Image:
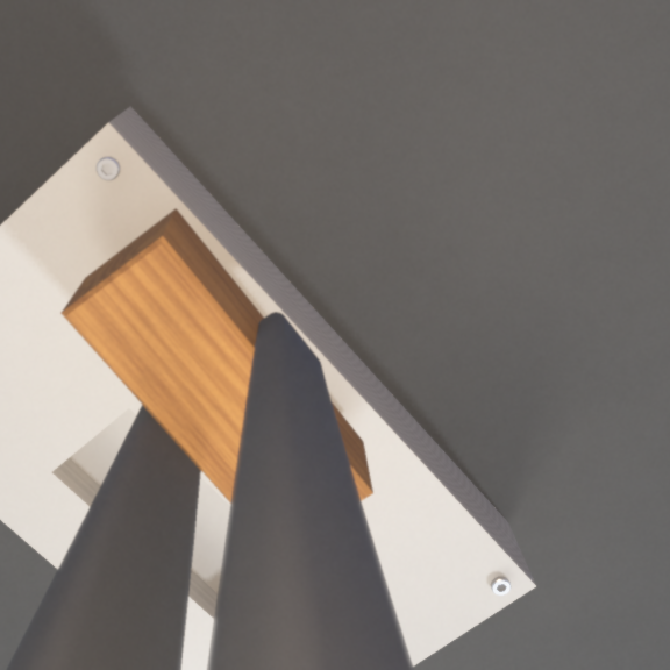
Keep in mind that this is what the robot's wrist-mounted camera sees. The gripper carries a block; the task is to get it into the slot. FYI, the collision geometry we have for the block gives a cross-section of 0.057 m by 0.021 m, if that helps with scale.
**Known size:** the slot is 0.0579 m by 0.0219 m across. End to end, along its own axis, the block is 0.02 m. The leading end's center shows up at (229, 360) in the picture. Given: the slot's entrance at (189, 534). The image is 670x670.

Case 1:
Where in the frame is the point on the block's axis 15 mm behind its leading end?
(225, 395)

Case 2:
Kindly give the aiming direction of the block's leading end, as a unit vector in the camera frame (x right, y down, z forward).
[0.01, -0.36, 0.93]

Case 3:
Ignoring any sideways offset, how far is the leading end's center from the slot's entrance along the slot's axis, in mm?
2.9 mm

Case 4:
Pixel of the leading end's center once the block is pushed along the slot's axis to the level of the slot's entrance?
(230, 354)

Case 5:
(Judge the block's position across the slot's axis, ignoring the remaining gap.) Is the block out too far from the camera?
No

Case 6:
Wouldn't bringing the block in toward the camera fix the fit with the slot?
No

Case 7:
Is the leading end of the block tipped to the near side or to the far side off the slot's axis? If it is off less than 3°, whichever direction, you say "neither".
neither

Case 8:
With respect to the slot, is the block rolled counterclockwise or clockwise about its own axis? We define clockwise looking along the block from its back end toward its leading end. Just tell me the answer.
Clockwise

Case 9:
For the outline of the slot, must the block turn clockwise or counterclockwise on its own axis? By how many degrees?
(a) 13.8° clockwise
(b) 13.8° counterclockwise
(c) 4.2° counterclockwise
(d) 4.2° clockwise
c

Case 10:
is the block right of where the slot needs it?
yes
